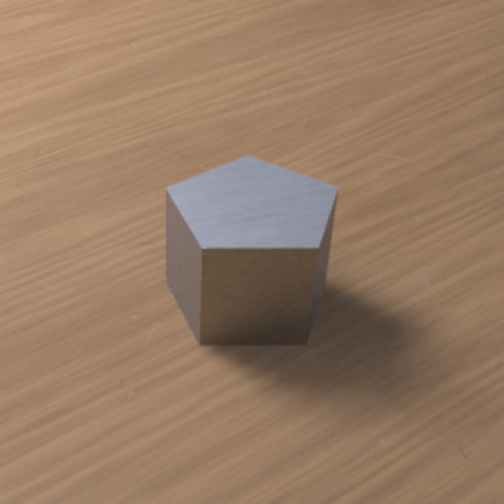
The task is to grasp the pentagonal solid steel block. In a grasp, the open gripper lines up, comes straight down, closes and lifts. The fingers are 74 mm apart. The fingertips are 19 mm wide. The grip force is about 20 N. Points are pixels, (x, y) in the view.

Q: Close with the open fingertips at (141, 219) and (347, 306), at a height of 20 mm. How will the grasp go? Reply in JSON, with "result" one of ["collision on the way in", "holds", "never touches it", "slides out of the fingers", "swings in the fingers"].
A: {"result": "holds"}
